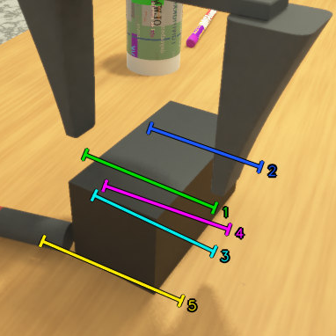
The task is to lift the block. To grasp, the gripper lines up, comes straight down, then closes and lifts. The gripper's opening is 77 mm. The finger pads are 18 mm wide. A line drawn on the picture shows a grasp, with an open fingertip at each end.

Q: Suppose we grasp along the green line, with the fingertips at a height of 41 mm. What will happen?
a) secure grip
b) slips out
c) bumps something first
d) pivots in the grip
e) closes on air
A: a
